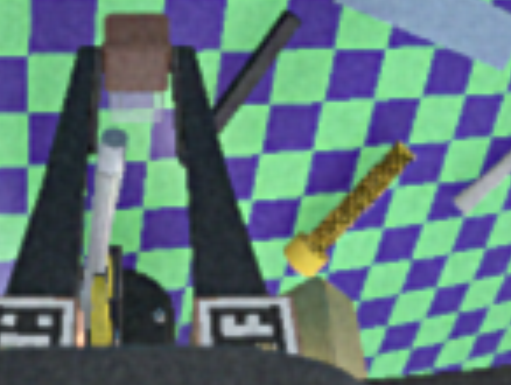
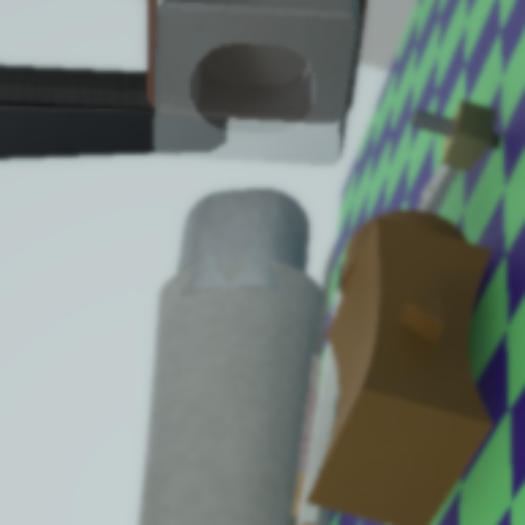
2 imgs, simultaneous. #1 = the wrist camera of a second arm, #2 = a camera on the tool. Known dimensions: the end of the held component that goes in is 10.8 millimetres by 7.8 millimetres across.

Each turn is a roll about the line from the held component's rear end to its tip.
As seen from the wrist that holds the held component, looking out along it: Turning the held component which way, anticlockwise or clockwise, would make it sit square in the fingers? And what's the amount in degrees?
12° clockwise
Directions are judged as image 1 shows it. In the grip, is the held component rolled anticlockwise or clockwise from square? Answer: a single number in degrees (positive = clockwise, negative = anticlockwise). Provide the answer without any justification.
12
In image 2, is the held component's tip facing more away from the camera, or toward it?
Away
